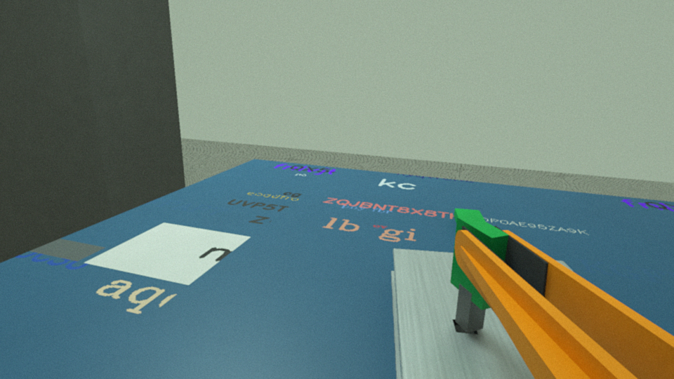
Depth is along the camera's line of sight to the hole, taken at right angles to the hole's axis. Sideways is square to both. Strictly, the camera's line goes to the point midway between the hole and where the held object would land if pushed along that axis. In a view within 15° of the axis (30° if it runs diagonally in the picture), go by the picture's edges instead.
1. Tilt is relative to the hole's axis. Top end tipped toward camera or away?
toward

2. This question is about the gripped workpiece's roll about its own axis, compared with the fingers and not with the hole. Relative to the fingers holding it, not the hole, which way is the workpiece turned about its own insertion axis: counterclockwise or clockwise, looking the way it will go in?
Counterclockwise

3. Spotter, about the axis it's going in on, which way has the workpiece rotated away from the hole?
Counterclockwise

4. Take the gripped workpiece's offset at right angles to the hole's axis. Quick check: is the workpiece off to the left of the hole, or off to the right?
It's off to the right.
